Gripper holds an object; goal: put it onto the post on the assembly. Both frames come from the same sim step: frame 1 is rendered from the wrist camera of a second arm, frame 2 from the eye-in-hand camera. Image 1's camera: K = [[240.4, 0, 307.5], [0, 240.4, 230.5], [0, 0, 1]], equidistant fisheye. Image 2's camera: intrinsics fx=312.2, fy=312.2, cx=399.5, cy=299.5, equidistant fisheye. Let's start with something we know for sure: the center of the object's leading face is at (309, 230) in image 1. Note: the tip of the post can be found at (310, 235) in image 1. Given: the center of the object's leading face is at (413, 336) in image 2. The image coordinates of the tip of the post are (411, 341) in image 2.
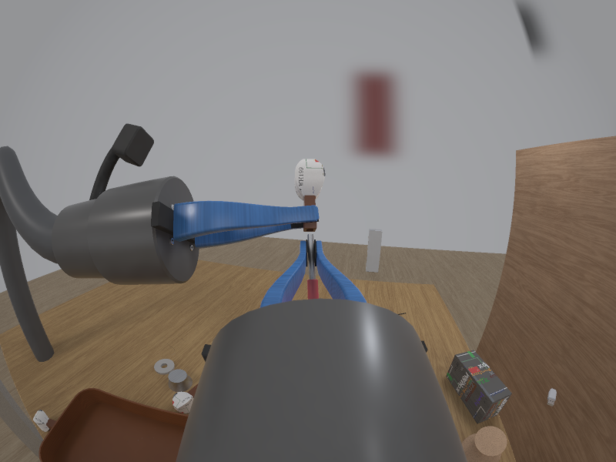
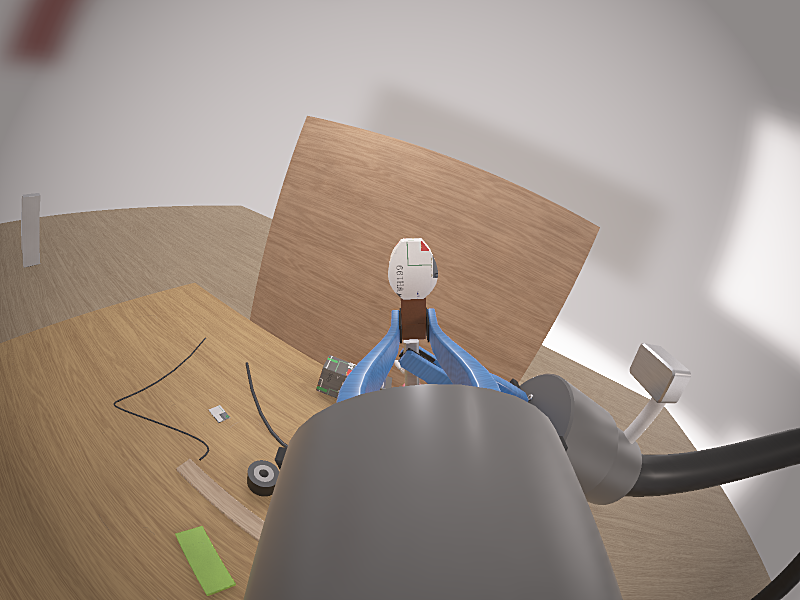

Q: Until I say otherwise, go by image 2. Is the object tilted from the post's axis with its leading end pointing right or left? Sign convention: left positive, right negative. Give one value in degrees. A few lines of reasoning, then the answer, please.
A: Leading end at (413, 336)
50 mm back along its center line: (411, 245)
If it were straight, that would be at (411, 245)
The difference has a component of 0.1 px left
At about 2.04 px/mm, that's 0.1 / 2.04 = 0.0 mm
Its tail end leans asin(0.0 / 50) = 0° that way
Answer: 0
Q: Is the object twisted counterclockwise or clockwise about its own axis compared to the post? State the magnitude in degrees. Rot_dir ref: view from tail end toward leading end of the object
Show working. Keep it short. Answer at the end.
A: Across its leading end, its midline runs from (402, 336) to (425, 335)
Matched to the post, that would run from (402, 336) to (425, 335)
So it's rolled about 0°
Answer: 0 degrees
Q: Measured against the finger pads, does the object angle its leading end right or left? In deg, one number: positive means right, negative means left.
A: 0
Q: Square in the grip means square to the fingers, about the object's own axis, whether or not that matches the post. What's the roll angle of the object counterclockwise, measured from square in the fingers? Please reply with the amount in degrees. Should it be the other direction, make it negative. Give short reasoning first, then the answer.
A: Across its leading end, its midline runs from (402, 336) to (425, 335)
Square in the fingers, that would run from (402, 336) to (425, 335)
So it's rolled about 0°
Answer: 0
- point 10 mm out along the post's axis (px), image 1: (309, 221)
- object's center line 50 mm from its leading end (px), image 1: (308, 165)
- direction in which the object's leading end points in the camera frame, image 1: [0.02, 0.98, -0.19]
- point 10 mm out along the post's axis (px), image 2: (410, 325)
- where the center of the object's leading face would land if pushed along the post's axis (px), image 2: (414, 341)
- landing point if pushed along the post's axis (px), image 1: (310, 234)
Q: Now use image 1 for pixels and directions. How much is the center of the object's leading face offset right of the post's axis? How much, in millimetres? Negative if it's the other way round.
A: 0.0
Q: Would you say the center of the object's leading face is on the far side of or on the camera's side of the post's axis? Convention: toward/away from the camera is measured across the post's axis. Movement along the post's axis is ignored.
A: camera's side
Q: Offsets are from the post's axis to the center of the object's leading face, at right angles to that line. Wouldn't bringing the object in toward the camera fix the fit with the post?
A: No
